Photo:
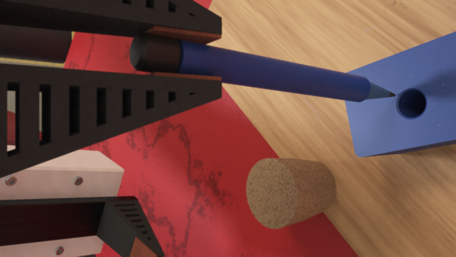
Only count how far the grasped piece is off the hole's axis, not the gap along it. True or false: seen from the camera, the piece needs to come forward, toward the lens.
True

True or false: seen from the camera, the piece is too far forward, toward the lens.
False

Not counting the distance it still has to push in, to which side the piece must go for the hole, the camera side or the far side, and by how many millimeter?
To the camera side, 6 mm.

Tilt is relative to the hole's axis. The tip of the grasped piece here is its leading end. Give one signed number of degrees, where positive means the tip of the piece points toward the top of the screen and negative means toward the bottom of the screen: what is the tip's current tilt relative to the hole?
-2

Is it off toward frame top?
Yes

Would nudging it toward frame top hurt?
Yes

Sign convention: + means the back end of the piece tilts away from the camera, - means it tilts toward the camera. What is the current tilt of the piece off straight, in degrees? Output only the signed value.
+7
